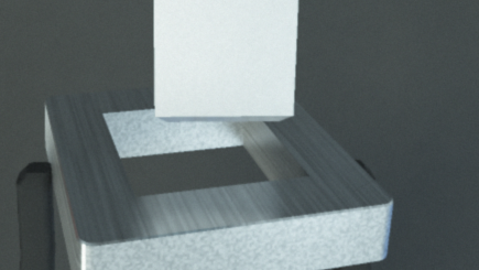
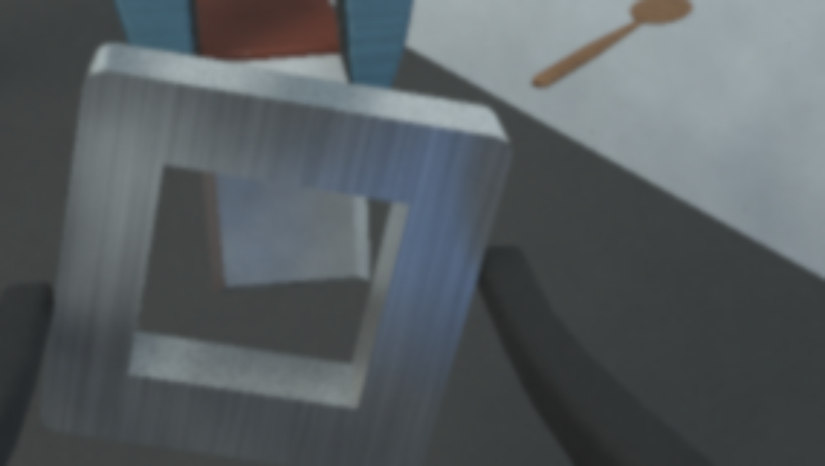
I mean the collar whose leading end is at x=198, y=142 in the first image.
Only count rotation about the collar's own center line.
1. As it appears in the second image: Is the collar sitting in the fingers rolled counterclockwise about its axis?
No

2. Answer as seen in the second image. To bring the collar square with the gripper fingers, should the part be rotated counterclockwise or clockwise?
Counterclockwise

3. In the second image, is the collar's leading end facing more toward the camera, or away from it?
Away

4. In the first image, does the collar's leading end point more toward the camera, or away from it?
Toward

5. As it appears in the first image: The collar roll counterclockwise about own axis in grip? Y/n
Yes
